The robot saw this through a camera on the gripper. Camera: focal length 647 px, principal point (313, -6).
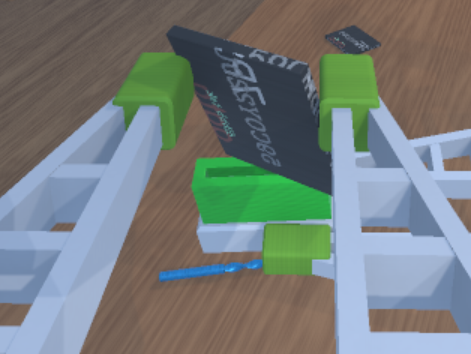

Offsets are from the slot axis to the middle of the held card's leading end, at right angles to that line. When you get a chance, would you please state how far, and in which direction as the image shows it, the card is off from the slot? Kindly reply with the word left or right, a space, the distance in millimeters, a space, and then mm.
right 4.5 mm
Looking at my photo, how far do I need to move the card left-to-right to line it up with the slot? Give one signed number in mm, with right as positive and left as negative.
-4.5 mm
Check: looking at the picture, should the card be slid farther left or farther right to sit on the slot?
Farther left
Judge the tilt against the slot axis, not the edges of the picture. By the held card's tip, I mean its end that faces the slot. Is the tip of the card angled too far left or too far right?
Too far right
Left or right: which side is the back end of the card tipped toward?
Left
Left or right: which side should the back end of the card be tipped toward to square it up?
Right
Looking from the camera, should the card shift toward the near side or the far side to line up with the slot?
Far side
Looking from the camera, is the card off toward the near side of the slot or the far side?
Near side
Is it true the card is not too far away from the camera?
Yes
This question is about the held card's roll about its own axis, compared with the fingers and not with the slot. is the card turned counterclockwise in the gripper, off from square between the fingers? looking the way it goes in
no
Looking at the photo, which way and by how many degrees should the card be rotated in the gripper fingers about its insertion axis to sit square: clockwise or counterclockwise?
counterclockwise, 28°
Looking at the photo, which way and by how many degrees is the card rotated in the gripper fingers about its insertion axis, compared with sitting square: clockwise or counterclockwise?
clockwise, 28°
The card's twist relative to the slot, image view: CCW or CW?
CW
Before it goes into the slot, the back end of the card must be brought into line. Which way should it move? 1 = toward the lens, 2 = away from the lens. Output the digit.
2
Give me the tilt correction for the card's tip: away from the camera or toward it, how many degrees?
Toward the camera, 3°
